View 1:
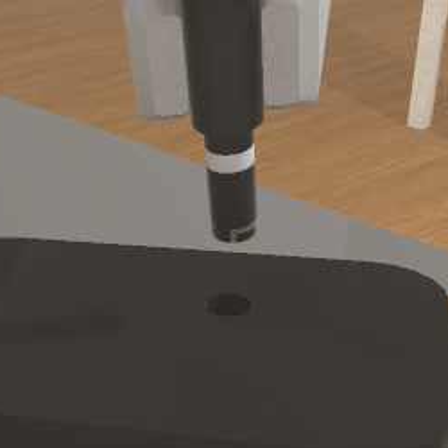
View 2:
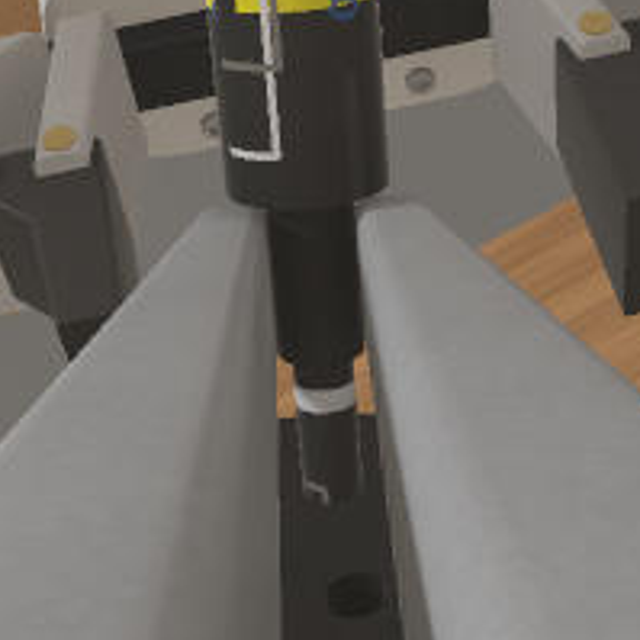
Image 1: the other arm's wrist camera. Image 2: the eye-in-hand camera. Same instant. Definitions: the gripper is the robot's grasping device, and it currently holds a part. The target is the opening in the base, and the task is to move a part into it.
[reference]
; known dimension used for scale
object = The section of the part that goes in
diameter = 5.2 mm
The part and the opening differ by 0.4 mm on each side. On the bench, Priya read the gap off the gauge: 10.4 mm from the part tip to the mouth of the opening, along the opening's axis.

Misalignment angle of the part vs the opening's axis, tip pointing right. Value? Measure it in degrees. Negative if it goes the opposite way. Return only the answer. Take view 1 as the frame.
4
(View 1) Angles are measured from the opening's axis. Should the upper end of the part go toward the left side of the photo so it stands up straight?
No
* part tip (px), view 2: (333, 490)
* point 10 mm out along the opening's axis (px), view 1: (231, 226)
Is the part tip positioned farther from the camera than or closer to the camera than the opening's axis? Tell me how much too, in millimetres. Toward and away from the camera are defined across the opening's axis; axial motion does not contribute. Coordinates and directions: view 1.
2.2 mm closer
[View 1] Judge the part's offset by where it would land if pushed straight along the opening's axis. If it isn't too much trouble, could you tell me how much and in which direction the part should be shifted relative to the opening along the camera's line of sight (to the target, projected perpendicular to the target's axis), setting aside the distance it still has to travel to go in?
2.2 mm away from the camera
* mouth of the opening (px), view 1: (228, 304)
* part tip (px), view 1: (234, 230)
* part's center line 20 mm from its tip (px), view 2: (315, 275)
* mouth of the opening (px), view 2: (355, 595)
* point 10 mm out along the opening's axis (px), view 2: (339, 508)
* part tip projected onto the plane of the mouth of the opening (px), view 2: (350, 579)
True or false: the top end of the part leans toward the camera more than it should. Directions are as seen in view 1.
True
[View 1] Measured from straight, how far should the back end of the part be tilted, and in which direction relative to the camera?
10°, away from the camera
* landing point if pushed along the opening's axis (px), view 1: (232, 313)
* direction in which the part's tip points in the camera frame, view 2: [0.07, 0.93, 0.37]
